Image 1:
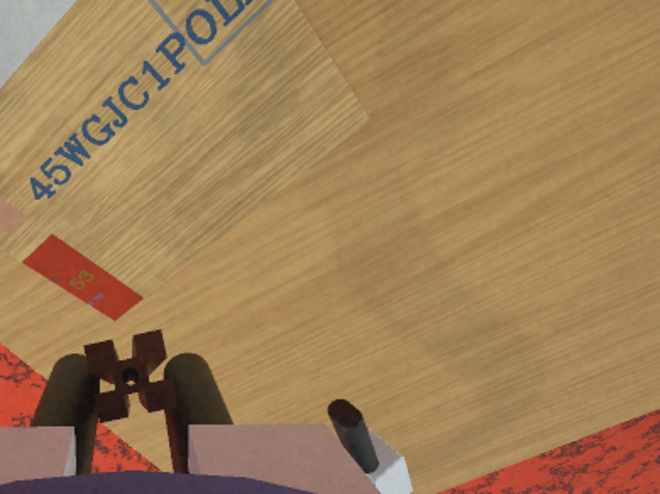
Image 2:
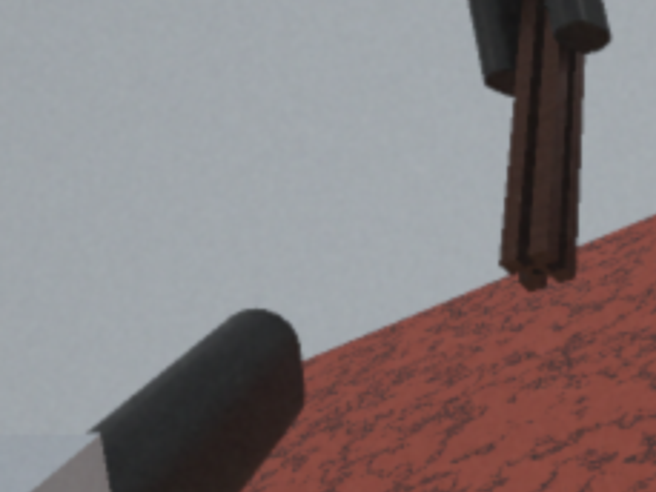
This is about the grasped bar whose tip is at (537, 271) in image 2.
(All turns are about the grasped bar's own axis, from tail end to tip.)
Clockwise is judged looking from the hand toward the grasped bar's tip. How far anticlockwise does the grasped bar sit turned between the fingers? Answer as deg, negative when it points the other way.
+11
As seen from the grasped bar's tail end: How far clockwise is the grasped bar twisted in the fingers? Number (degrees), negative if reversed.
-11
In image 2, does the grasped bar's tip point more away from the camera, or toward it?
Toward
